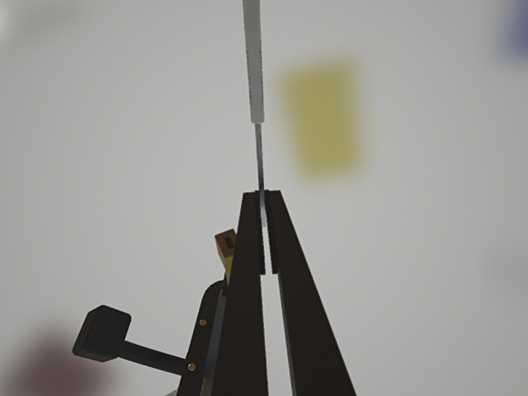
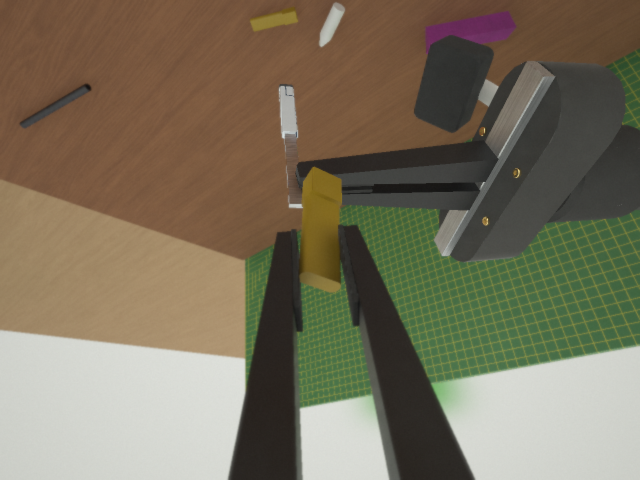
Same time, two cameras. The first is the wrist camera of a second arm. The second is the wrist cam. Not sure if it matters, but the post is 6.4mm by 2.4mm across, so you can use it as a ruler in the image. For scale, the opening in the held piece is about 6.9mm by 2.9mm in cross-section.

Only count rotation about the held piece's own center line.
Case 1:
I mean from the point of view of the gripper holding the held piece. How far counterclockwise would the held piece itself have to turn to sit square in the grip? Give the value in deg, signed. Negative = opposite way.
31.7
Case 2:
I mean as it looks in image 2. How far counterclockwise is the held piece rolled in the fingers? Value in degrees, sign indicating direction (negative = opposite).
-31.7
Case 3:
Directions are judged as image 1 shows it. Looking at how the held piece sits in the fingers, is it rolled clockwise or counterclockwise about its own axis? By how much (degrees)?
counterclockwise, 31.7 deg
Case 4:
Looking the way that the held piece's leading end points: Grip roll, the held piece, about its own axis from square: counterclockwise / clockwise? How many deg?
clockwise, 31.7 deg
